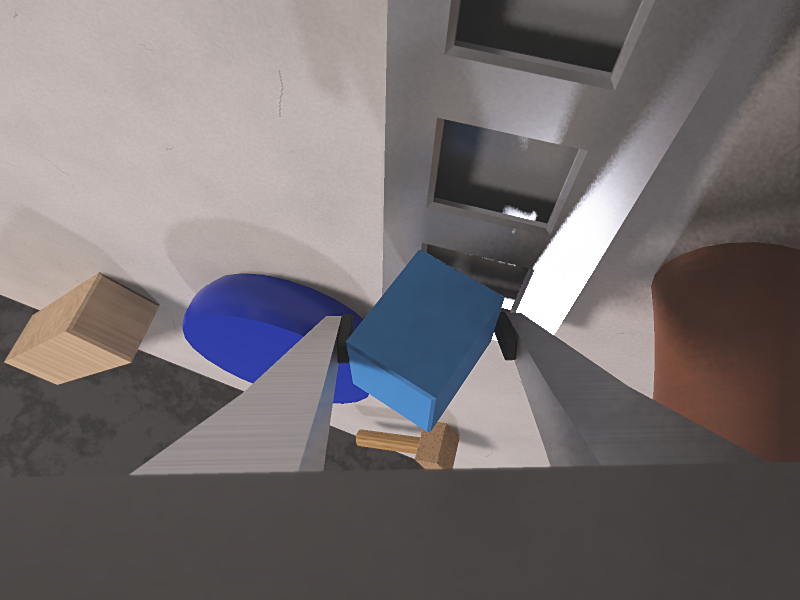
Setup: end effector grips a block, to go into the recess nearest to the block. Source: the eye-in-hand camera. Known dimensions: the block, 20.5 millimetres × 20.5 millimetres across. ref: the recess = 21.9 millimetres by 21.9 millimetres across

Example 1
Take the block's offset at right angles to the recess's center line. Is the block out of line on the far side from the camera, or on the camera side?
On the camera side, 1.5 mm.

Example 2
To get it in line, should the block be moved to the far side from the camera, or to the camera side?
To the far side from the camera, 1.5 mm.

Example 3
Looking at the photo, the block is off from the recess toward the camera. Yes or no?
Yes

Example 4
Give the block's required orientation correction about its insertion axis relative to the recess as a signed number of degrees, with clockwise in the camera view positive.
2.1°

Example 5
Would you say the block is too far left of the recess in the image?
Yes

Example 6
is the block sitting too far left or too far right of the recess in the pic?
too far left

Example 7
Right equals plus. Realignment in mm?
2.0 mm

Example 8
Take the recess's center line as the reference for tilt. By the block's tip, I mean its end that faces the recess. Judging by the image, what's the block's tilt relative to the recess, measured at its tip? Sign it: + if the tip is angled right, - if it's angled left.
19.4°

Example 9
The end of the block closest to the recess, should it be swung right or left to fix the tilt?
It should be swung left.
